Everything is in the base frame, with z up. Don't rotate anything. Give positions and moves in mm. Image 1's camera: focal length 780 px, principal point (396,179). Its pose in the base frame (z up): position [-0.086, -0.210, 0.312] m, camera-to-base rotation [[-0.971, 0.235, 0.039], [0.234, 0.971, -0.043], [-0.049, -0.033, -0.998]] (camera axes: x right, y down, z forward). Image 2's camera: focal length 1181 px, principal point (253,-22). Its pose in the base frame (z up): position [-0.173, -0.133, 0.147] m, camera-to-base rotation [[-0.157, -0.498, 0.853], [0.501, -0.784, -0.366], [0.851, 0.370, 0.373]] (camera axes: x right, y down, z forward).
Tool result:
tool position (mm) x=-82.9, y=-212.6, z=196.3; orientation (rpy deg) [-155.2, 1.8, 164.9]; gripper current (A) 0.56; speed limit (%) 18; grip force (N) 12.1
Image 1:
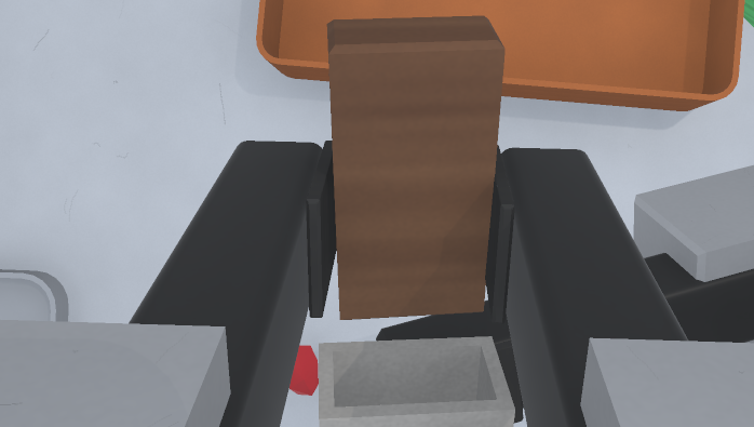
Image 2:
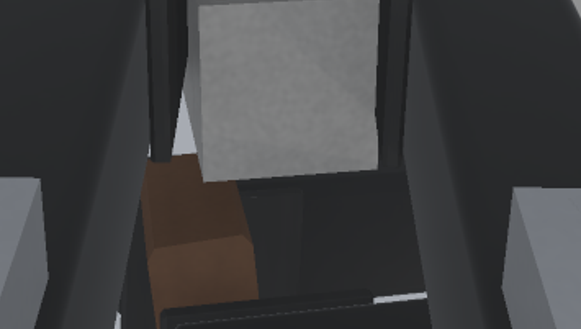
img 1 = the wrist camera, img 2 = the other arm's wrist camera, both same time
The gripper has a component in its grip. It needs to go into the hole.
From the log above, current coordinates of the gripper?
x=-82.9, y=-212.6, z=196.3

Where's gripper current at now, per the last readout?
0.56 A

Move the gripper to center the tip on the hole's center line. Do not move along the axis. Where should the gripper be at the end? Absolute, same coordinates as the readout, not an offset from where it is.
x=-82.9, y=-208.5, z=203.6
